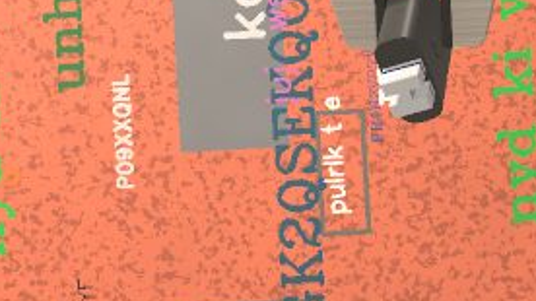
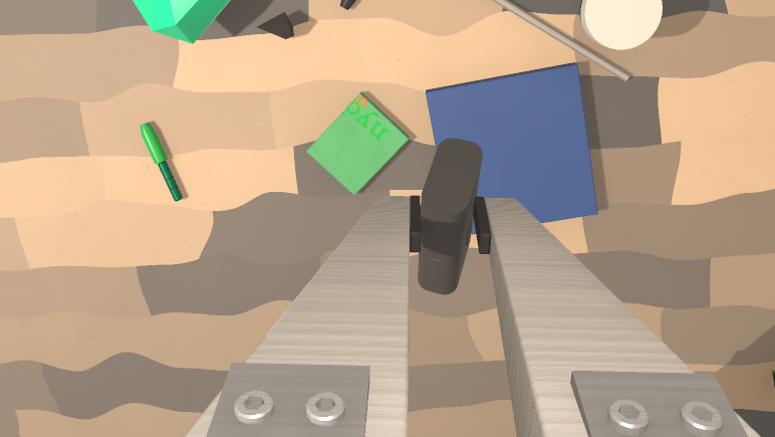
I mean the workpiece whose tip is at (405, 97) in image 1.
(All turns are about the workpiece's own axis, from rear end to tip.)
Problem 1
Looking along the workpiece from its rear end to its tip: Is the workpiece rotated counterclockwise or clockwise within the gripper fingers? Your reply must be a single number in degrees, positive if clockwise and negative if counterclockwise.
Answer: 16

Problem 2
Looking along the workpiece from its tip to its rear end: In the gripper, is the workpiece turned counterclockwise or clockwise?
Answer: counterclockwise

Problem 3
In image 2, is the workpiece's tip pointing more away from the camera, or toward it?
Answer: away
